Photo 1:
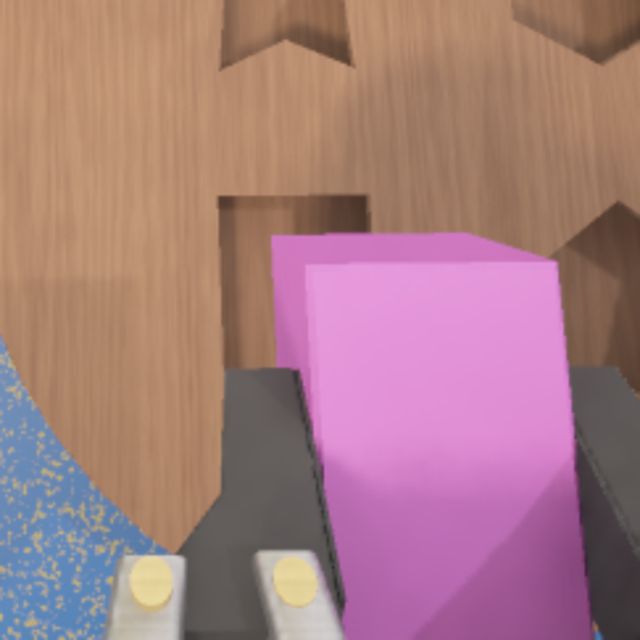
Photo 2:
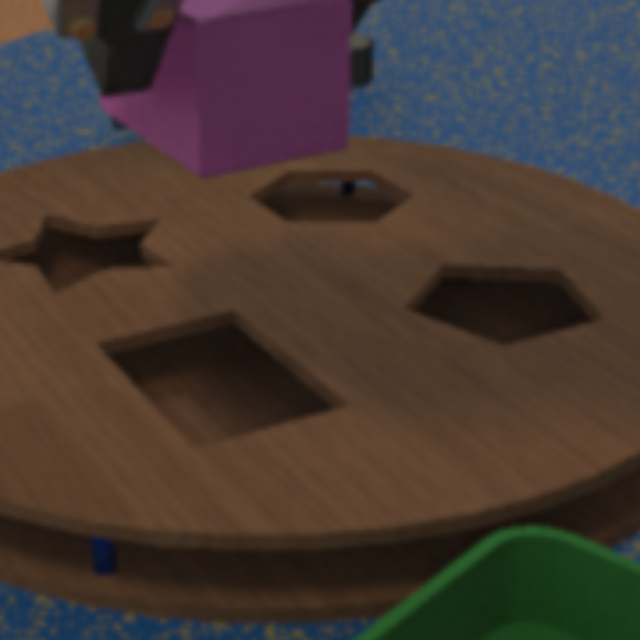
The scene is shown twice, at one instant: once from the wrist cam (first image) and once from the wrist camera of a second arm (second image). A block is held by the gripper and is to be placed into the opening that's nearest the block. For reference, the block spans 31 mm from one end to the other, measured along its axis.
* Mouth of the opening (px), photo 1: [298, 310]
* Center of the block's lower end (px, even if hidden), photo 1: [376, 388]
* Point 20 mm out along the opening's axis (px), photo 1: [316, 332]
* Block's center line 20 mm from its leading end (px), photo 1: [419, 437]
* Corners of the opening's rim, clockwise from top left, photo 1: [217, 196], [369, 194], [384, 431], [225, 432]
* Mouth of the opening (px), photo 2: [216, 372]
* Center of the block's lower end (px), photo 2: [218, 130]
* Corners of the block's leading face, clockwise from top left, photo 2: [106, 112], [232, 89], [342, 150], [202, 178]
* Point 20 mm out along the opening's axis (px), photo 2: [213, 292]
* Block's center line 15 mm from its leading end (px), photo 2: [217, 60]
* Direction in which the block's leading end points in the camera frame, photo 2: [0.05, 0.90, 0.43]
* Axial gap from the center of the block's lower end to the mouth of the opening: 56.6 mm
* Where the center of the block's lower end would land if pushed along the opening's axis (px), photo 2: [223, 370]
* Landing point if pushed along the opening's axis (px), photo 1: [307, 309]

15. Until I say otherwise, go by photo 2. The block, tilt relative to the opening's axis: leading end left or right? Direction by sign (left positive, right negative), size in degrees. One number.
0.0

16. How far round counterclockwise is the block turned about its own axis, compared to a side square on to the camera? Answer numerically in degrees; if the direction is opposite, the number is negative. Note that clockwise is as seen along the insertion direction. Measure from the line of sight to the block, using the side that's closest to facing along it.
26.3

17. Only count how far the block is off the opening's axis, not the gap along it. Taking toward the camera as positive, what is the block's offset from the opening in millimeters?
-1.1 mm

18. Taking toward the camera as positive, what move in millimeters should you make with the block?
1.1 mm

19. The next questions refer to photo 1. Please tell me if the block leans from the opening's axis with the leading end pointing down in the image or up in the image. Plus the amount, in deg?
0.0°
